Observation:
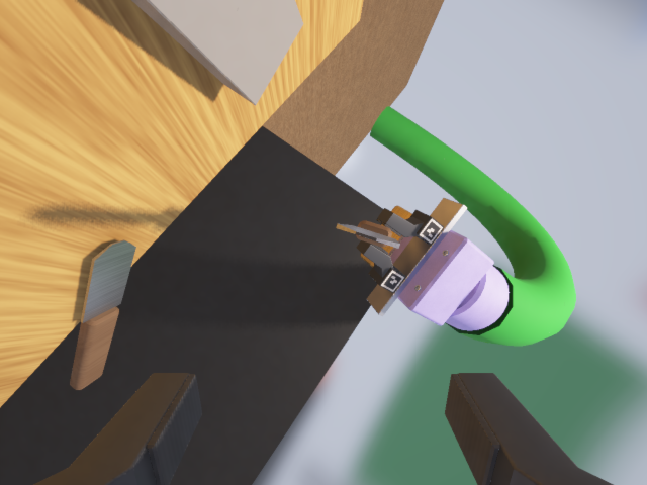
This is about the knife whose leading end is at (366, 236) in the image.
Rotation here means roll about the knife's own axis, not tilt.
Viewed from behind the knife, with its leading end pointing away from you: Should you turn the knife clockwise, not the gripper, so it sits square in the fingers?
no

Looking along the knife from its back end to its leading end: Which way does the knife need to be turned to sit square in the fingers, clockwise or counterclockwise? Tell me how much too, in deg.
counterclockwise, 18°

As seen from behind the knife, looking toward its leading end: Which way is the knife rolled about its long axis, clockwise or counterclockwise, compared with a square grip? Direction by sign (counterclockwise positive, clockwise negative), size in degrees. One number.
-18

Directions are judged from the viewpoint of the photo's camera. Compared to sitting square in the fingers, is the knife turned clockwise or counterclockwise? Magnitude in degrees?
counterclockwise, 18°
